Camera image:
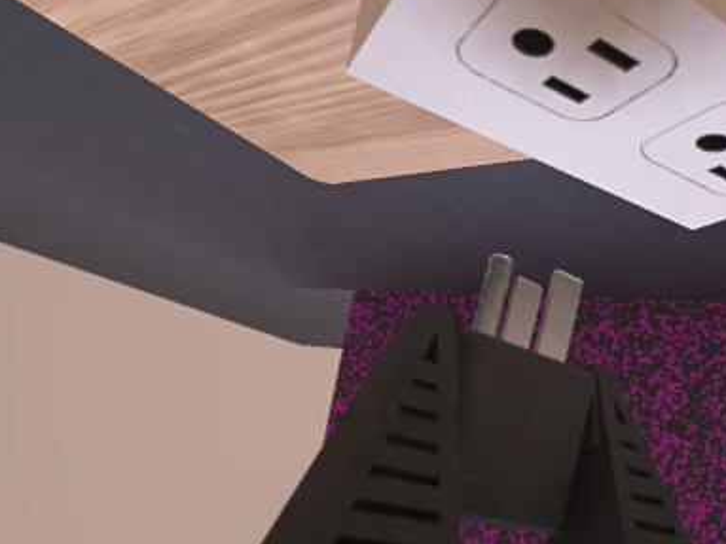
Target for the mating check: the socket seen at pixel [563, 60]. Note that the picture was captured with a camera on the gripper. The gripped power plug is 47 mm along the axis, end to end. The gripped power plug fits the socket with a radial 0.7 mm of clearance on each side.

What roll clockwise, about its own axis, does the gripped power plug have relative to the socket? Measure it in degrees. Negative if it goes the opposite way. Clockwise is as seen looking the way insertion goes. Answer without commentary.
4

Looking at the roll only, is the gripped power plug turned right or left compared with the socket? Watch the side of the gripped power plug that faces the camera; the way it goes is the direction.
Right

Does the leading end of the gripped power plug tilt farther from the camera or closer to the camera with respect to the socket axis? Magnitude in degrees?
Closer, 1 degree

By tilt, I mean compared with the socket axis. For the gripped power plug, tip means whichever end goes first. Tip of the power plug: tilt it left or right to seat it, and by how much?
Left by 4°

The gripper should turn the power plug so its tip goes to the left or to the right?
So the tip goes to the left.

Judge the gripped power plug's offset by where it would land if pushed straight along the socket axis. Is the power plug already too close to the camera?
No

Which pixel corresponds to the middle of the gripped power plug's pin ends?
(527, 269)

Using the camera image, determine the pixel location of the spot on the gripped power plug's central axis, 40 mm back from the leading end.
(476, 475)

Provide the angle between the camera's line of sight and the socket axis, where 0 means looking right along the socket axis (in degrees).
56 degrees

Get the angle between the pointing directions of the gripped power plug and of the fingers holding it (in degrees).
23 degrees

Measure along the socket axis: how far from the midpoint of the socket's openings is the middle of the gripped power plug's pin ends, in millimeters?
27.7 mm

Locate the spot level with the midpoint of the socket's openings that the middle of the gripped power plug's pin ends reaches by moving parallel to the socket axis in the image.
(550, 135)

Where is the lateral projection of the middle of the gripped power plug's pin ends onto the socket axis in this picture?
(536, 222)
